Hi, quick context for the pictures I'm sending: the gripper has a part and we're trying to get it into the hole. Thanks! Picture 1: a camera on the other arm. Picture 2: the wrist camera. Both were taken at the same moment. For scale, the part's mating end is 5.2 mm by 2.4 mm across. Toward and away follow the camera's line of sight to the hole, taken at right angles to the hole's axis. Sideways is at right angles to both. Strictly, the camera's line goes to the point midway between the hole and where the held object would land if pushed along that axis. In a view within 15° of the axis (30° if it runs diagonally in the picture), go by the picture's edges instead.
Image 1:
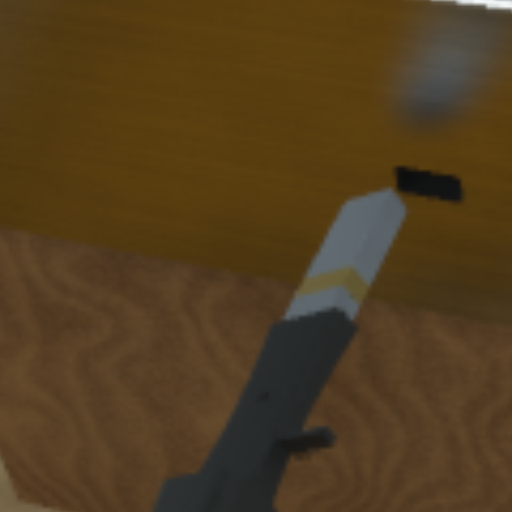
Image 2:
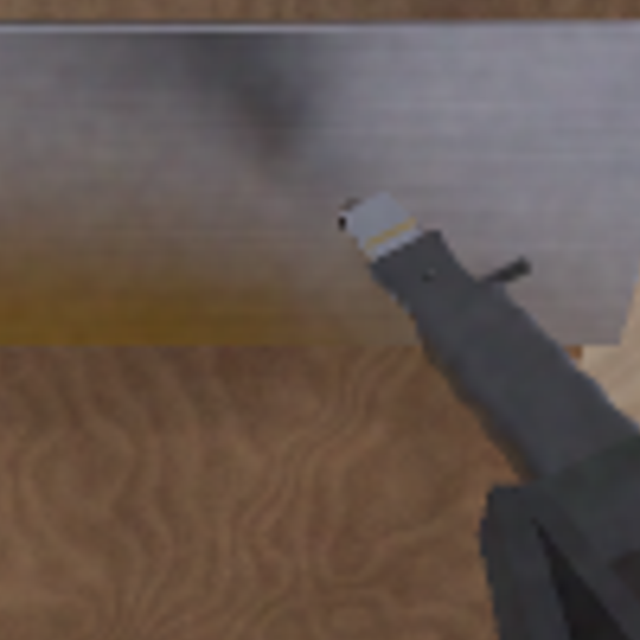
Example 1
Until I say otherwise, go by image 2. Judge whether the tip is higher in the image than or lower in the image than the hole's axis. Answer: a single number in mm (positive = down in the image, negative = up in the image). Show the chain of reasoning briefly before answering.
Tip at (365, 210), hole at (366, 216)
Gap along the axis ≈ 5.4 mm
Pushed straight in, it lands at (351, 193)
Its miss has a component of 22.5 px up in the image
Scale that way ≈ 8.56 px/mm
Offset = 22.5 / 8.56 = 2.6 mm
Answer: -2.6
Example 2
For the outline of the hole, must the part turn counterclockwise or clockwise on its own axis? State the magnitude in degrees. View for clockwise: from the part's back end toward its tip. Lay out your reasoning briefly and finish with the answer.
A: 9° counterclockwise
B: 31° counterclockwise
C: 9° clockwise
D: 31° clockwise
Across its tip, its midline runs from (347, 219) to (384, 200)
Matched to the hole, that would run from (346, 210) to (385, 210)
So it's rolled about 31° counterclockwise
Answer: D
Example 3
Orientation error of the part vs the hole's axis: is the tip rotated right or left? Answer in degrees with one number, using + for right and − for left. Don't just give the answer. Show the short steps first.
Tip at (365, 210)
50 mm back along its center line: (548, 420)
If it were straight, that would be at (548, 420)
The difference has a component of 0.0 px left
At about 12.24 px/mm, that's 0.0 / 12.24 = 0.0 mm
Its back end leans asin(0.0 / 50) = 0° that way
Answer: 0
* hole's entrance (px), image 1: (428, 184)
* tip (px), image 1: (377, 202)
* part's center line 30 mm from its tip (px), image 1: (231, 492)
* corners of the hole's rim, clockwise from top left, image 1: (393, 165), (460, 177), (463, 204), (397, 192)
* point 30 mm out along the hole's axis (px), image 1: (292, 462)
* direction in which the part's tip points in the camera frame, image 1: [0.27, -0.75, 0.60]
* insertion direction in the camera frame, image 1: [0.27, -0.75, 0.60]
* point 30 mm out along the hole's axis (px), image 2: (458, 322)
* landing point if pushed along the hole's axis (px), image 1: (401, 157)
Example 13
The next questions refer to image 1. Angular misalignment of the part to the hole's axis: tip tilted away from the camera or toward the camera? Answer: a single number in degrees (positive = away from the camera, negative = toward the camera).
0
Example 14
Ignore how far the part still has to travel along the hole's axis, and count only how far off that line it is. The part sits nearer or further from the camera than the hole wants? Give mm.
Nearer, 1.5 mm.
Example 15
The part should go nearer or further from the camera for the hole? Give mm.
Further, 1.5 mm.
